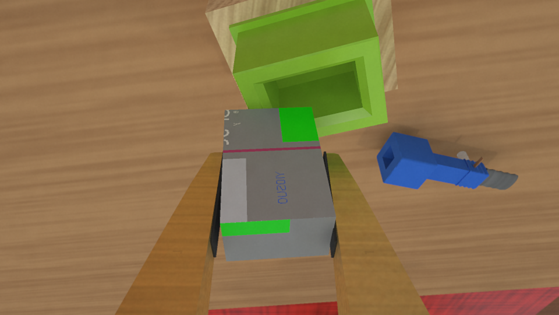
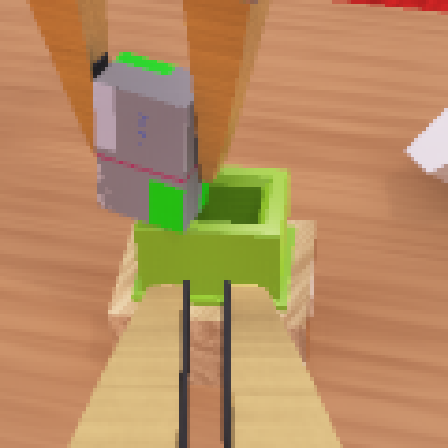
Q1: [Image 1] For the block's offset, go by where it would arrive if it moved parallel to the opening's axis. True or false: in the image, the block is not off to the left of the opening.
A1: False

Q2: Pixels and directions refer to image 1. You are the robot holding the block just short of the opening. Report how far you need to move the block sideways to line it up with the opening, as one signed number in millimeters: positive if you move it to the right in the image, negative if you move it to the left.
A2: +13 mm

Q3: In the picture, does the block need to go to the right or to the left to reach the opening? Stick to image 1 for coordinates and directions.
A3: It needs to go to the right.

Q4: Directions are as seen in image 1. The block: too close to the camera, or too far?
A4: Too far

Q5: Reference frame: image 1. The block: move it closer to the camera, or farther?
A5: Closer

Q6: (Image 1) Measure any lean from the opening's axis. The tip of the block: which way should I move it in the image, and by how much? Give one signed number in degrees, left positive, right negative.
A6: -4°

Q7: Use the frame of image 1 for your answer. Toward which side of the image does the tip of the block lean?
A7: Left

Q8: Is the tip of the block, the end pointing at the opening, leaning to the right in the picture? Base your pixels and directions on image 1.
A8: No

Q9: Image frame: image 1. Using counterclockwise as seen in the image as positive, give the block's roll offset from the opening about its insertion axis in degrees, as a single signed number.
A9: -17

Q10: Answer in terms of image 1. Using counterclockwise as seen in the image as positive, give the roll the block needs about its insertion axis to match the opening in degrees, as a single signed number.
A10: 17

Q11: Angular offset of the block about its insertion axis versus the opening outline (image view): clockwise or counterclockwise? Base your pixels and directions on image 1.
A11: clockwise
